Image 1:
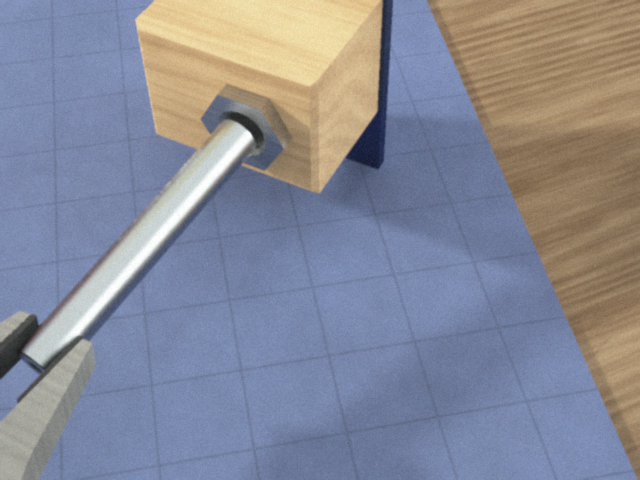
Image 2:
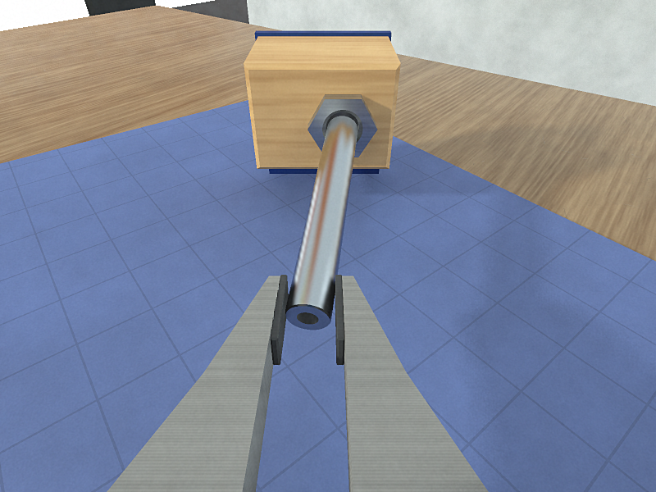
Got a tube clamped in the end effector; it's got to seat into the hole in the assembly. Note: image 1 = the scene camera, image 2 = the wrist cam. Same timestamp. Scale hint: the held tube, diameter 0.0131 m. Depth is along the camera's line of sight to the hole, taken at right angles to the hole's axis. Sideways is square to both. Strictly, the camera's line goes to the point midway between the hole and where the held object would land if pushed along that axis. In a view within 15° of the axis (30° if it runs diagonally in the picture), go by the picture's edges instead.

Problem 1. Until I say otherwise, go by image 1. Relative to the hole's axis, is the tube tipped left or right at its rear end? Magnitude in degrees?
Left, 2°
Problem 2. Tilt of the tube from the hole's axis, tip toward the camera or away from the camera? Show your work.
If it were straight, the tube would be seen about 53° from end-on
It's seen about 64° from end-on
Its rear end leans 64 - 53 = 11° away from the camera, so its tip points toward the camera
Answer: Toward
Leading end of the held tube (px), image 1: [238, 135]
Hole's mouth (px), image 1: [241, 133]
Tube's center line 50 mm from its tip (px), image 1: [136, 251]
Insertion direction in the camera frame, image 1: [0.46, -0.68, 0.58]
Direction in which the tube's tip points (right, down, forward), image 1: [0.56, -0.72, 0.41]
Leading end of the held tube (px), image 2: [342, 129]
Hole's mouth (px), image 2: [342, 129]
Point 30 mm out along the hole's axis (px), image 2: [344, 163]
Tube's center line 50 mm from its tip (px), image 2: [327, 210]
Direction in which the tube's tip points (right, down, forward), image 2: [0.13, -0.75, 0.65]
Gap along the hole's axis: 1.5 mm
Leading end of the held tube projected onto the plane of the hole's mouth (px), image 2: [342, 128]
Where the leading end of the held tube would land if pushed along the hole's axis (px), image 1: [241, 132]
